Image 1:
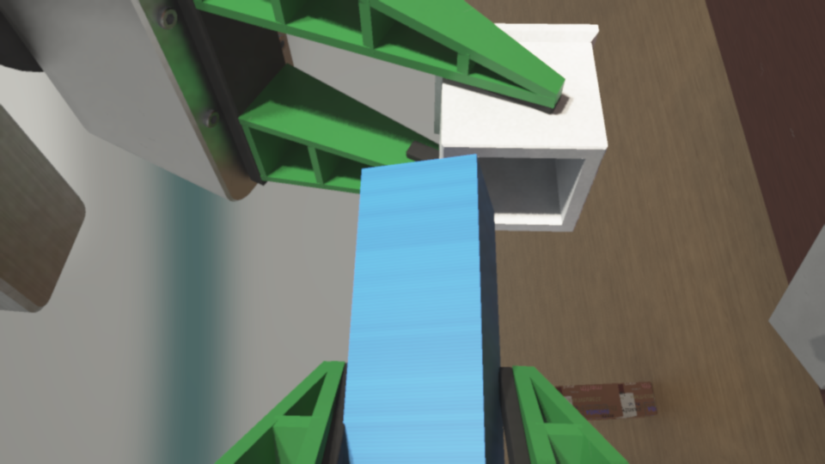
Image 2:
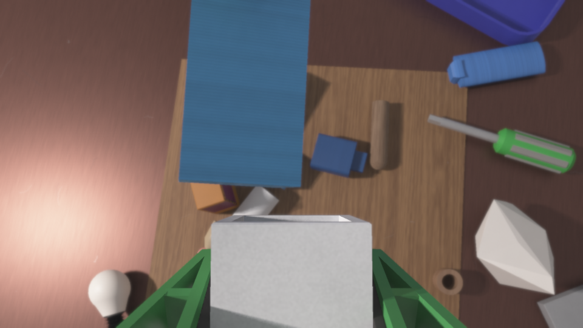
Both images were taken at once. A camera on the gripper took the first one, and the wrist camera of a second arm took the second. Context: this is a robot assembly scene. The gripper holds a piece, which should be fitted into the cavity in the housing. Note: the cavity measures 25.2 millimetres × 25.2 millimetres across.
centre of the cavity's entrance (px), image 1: [514, 193]
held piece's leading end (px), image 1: [431, 191]
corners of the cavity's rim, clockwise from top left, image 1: [458, 156], [585, 158], [561, 224], [453, 222]
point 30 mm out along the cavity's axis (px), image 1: [522, 322]
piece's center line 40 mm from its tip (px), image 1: [429, 397]
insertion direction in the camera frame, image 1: [0.03, -0.86, 0.51]
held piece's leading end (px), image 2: [234, 184]
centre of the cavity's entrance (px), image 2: [291, 218]
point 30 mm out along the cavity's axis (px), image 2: [291, 93]
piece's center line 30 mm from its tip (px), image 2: [243, 36]
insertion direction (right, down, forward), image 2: [0.00, 1.00, -0.07]
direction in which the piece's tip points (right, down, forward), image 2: [-0.05, 1.00, -0.07]
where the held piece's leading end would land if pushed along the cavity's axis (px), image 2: [234, 223]
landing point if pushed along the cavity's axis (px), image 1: [432, 160]
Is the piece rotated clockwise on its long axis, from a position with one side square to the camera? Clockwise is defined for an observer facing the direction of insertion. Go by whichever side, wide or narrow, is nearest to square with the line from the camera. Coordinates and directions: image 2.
no
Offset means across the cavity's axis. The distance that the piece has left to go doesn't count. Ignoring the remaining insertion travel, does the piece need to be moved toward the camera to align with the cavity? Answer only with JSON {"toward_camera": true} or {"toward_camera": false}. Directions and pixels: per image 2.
{"toward_camera": false}
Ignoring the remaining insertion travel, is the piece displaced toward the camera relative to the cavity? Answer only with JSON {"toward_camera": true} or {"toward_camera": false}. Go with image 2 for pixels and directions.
{"toward_camera": true}
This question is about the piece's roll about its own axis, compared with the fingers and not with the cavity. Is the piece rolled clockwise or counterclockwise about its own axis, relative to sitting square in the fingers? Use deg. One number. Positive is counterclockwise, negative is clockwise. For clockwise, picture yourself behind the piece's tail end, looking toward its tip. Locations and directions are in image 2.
+14
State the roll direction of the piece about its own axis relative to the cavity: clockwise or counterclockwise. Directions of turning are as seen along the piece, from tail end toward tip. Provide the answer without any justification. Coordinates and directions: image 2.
counterclockwise
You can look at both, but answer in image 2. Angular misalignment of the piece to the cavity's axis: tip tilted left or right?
left
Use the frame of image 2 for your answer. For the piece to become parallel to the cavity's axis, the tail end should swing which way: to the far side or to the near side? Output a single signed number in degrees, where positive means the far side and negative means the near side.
0
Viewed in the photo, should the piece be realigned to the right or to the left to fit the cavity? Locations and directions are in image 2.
Right
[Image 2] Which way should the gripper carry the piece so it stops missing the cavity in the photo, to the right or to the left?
It should carry it to the right.
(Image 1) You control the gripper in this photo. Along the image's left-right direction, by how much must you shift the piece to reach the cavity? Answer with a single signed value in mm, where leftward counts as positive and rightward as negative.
-17 mm
